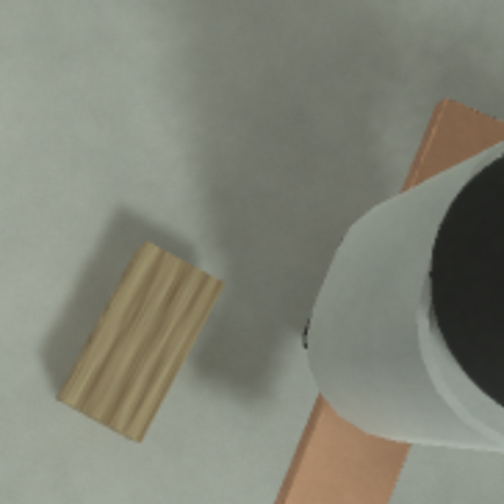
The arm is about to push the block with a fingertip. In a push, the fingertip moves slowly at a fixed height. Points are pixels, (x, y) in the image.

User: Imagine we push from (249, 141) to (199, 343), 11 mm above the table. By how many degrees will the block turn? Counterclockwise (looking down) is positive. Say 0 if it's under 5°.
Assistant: -21
